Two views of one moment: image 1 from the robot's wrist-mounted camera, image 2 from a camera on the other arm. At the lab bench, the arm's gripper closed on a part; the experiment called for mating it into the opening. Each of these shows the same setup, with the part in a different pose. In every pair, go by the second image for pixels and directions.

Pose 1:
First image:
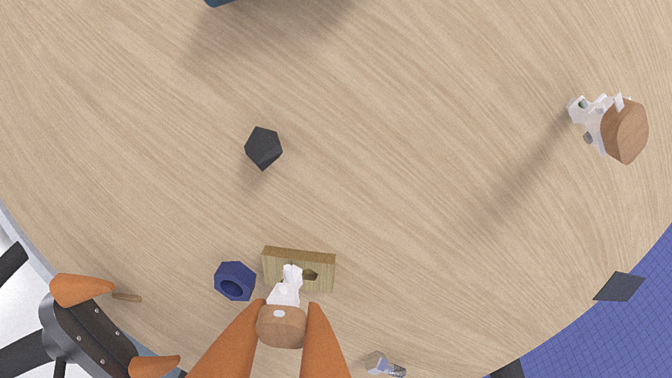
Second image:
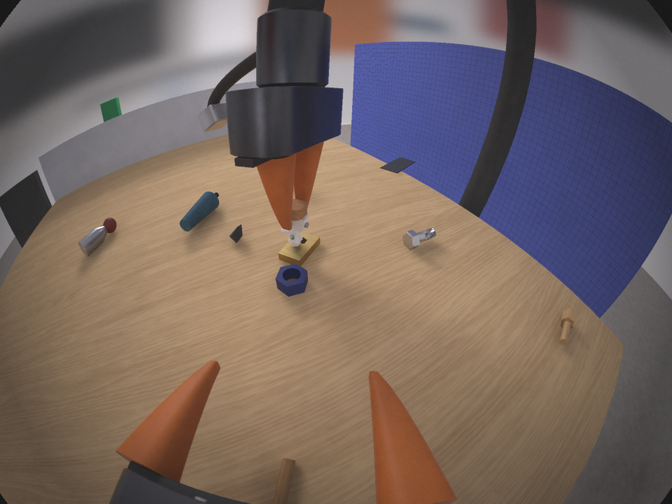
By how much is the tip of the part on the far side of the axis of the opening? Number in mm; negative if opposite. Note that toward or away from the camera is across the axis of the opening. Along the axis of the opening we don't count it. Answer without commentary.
-5.6

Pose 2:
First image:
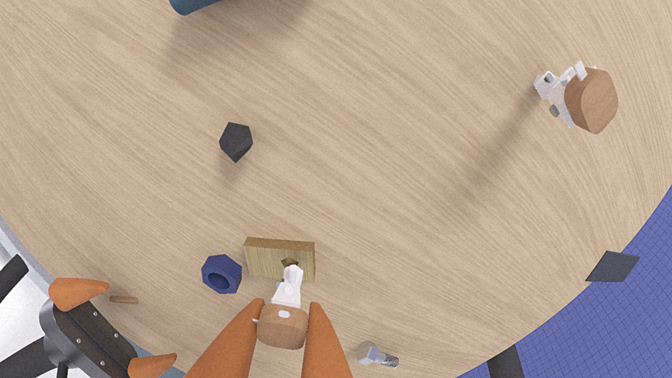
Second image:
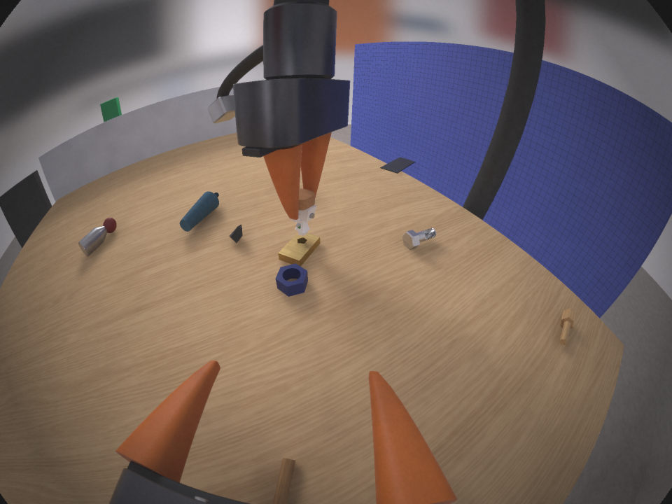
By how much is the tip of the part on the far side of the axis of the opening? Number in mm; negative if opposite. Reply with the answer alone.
3.9

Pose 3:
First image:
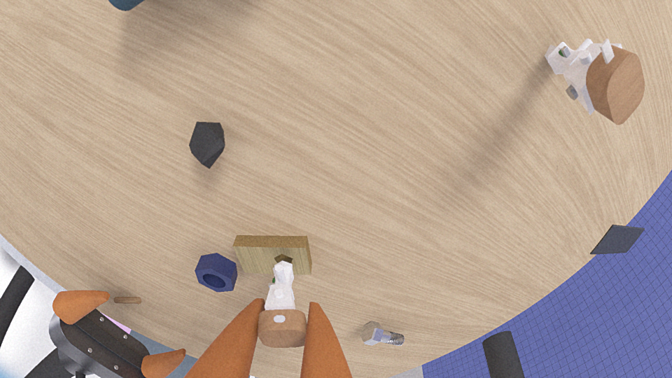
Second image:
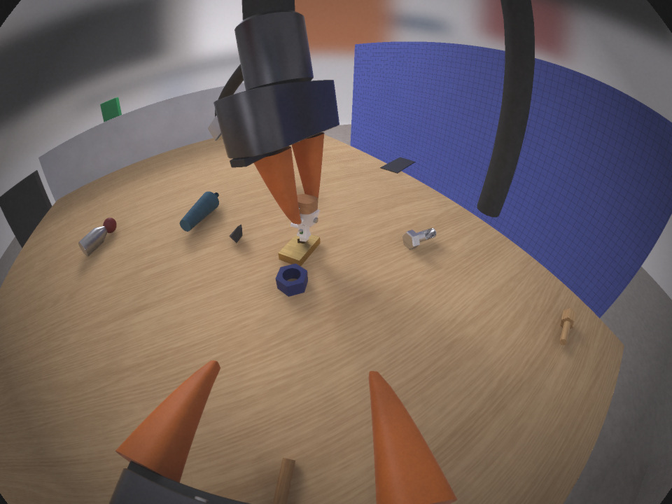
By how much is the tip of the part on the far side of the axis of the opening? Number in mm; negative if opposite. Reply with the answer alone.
-1.3

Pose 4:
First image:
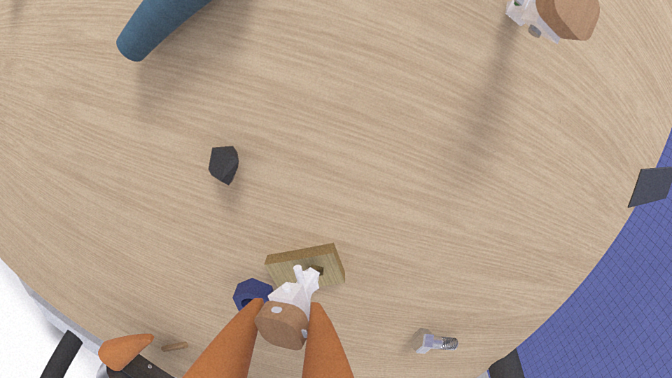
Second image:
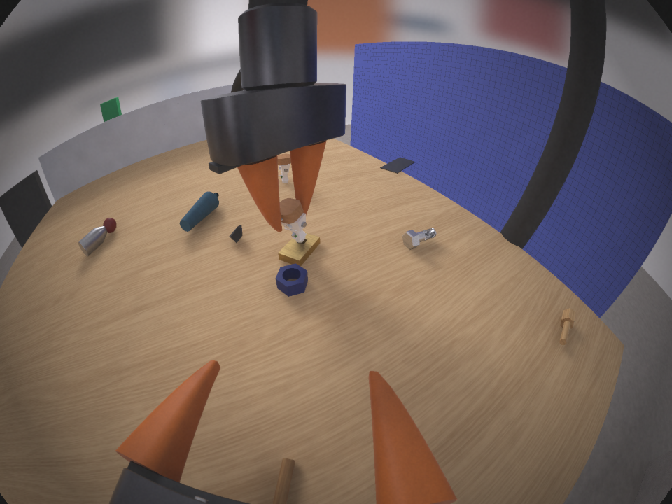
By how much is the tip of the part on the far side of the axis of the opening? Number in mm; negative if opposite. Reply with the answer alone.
-1.1
